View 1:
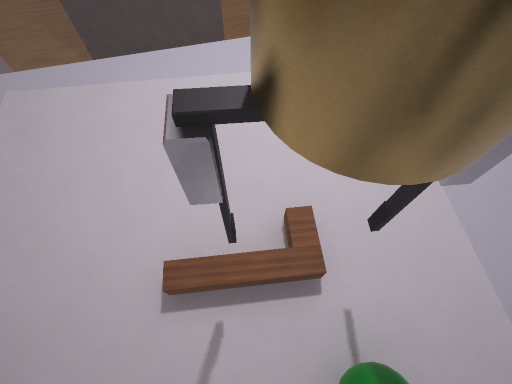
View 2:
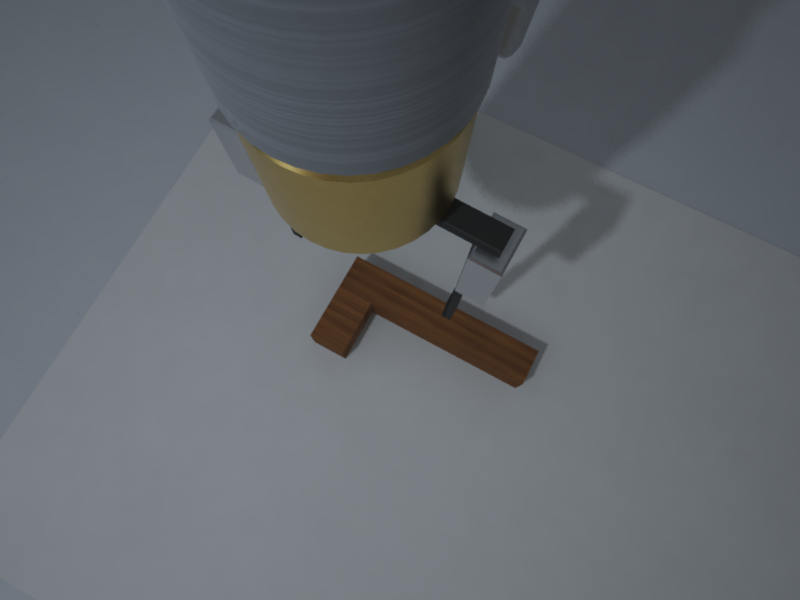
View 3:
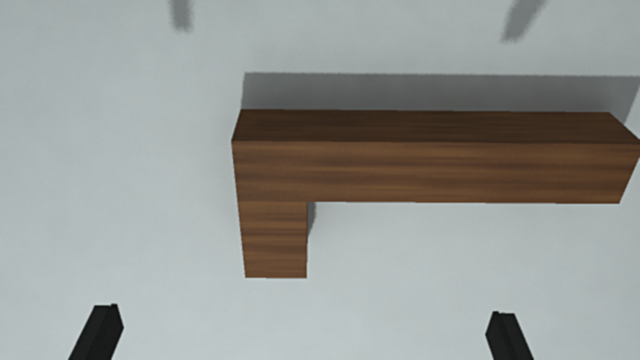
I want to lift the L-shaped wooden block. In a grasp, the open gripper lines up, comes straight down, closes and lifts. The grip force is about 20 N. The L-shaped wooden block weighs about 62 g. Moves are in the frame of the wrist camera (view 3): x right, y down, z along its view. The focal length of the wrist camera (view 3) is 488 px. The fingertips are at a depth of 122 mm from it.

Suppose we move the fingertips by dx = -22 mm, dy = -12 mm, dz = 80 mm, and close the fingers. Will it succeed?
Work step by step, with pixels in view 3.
Open fingertips: (145, 231) and (368, 237)
Their height above the table: 8 mm
Way in: clear.
The fingers overlap it by 16 mm from their tips.
Width at the pads: 24 mm
Once gripped, the pads press on it head-on.
Weight: about 62 g
Center of mass: (391, 171), 55 mm horizontally from the middle of where it's gripped
The pads can hold that.
Answer: Yes

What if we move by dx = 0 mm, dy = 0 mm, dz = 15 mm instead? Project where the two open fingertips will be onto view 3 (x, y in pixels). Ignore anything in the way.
(143, 299) and (469, 306)
